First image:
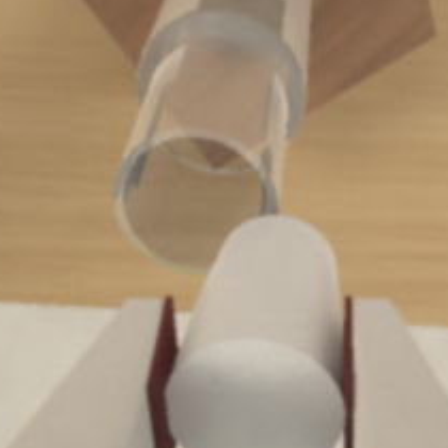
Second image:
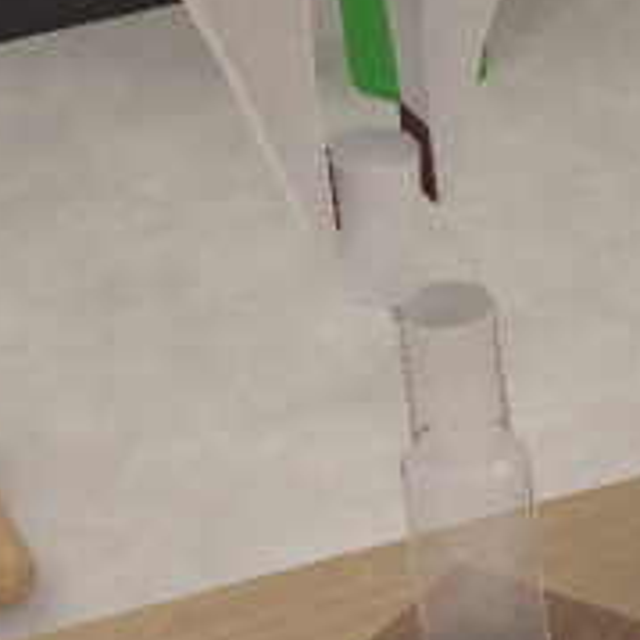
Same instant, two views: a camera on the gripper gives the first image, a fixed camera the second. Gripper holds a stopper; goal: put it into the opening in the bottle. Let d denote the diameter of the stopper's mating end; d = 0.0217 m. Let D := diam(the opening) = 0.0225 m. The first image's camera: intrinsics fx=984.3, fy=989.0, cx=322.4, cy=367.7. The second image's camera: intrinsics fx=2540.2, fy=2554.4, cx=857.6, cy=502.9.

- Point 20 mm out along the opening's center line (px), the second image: (436, 228)
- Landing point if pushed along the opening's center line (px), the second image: (382, 302)
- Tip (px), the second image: (380, 288)
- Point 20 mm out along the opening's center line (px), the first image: (180, 275)
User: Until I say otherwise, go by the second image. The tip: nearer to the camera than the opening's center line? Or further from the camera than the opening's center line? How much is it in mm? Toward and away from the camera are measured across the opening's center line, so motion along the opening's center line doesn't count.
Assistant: Further, 5 mm
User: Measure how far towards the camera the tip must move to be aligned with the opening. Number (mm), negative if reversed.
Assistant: 5
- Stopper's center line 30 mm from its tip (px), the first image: (258, 385)
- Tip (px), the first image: (277, 267)
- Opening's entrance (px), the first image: (196, 205)
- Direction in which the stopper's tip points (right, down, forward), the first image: [0.05, -0.59, 0.80]
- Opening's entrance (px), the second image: (445, 304)
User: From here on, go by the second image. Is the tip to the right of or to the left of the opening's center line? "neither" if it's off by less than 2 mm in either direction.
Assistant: Left
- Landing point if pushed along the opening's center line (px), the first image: (278, 254)
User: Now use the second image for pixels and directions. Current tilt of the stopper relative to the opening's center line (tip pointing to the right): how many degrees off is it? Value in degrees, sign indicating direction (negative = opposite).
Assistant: -2
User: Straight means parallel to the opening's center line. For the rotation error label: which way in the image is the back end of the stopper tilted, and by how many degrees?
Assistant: Right, 2°
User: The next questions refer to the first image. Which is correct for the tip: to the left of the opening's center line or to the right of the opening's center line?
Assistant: Right
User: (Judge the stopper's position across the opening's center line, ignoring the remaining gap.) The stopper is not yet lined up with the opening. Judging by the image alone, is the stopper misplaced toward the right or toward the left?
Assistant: Toward the right
